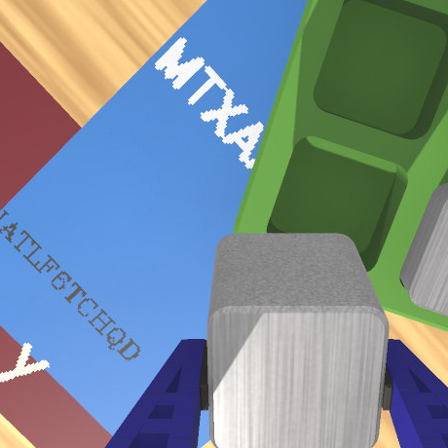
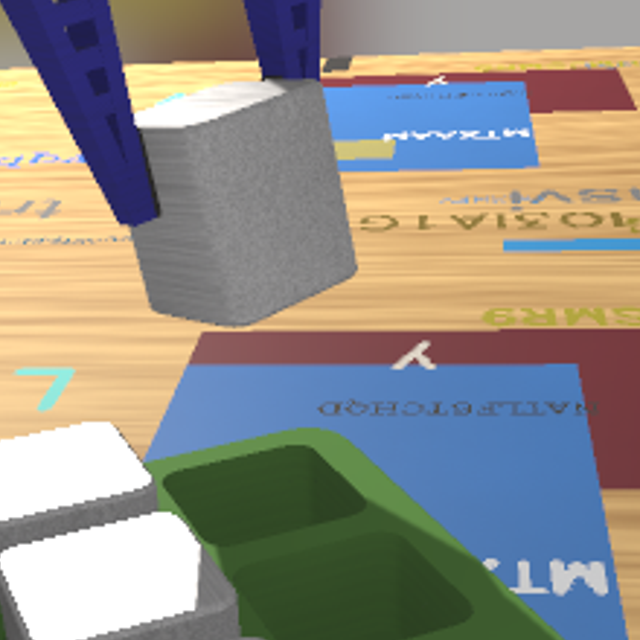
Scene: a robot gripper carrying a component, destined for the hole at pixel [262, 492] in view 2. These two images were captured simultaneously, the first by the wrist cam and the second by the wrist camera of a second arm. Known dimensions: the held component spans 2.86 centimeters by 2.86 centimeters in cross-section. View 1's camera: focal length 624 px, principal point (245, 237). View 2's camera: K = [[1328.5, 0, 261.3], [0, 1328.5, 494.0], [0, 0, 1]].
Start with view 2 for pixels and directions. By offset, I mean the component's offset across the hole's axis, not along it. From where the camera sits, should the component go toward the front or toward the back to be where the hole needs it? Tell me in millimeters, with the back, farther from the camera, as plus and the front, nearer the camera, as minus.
-18 mm
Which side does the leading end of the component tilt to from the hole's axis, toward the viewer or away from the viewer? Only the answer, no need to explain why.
Toward
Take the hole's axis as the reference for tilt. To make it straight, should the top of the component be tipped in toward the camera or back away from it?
It should be tipped 3 degrees in toward the camera.
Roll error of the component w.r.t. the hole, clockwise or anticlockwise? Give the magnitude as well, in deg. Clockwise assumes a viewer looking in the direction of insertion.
18° anticlockwise
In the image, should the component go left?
Yes
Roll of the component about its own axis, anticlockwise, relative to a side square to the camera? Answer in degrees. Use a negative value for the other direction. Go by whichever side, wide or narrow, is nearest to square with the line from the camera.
35
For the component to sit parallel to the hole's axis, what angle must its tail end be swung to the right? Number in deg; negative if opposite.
9
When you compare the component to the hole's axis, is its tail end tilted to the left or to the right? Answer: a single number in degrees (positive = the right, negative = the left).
-9
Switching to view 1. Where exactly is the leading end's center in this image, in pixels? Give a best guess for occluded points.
(284, 295)
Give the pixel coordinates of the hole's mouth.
(335, 206)
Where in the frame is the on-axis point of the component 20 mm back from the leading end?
(291, 345)
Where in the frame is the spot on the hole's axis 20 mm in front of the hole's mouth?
(340, 223)
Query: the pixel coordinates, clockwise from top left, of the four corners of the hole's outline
(299, 131), (413, 169), (370, 278), (261, 241)
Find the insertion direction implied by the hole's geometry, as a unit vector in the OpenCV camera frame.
[0.09, -0.23, 0.97]
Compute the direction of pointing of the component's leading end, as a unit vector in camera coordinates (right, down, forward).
[0.00, -0.36, 0.93]
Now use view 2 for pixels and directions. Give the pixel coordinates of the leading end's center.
(253, 292)
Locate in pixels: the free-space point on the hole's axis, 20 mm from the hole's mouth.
(255, 385)
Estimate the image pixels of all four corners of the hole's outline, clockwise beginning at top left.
(155, 475), (306, 440), (376, 509), (210, 551)
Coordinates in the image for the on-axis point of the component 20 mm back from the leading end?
(227, 179)
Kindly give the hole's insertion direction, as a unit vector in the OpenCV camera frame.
[0.06, 0.88, 0.48]
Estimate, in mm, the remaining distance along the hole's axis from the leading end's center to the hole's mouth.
30 mm
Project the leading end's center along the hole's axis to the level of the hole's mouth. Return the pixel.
(263, 445)
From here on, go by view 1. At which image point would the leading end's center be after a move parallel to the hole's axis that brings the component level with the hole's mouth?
(287, 258)
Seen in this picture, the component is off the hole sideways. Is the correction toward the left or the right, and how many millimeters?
Toward the right, 12 mm
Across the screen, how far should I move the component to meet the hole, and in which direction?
12 mm to the right
